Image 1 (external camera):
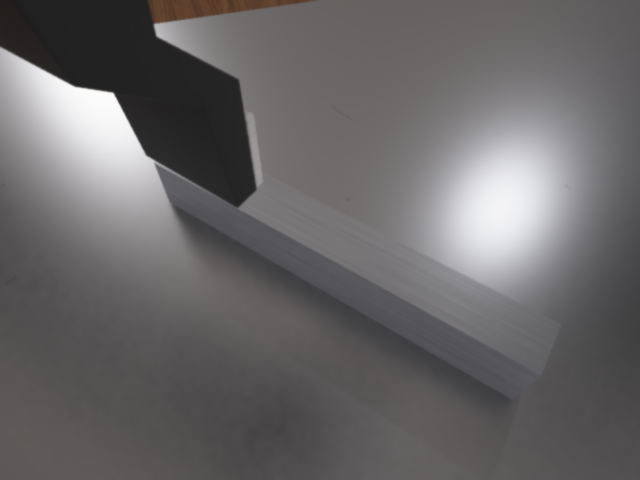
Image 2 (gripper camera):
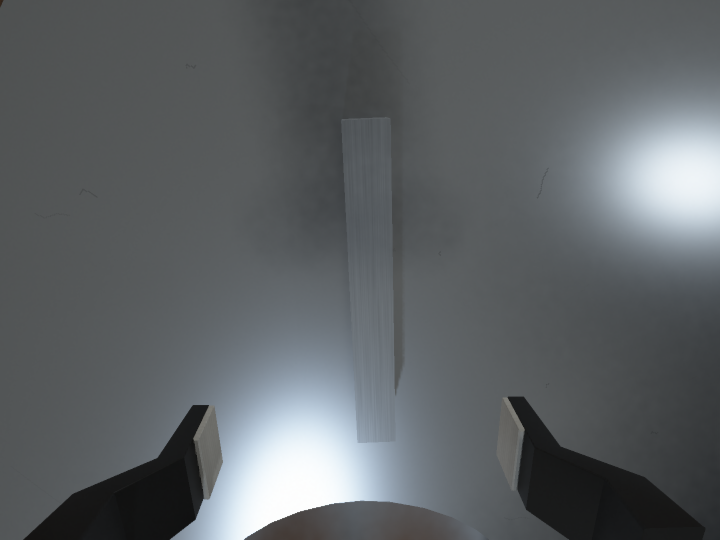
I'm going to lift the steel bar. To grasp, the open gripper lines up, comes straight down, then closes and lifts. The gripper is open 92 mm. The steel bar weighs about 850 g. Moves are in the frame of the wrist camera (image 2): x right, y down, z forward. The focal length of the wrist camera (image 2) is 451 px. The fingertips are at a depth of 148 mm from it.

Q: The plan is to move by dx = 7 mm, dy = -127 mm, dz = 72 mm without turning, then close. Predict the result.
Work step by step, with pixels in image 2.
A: Open fingertips: (278, 119) and (467, 115)
Their height above the table: 8 mm
Way in: clear.
The fingers overlap it by 20 mm from their tips.
Width at the pads: 22 mm
Once gripped, the pads press on it head-on.
Weight: about 850 g
Center of mass: (370, 291), 86 mm horizontally from the middle of where it's gripped
That's more twist than the pads can resist.
Answer: It swings in the fingers, since they grip too far from its center of mass.
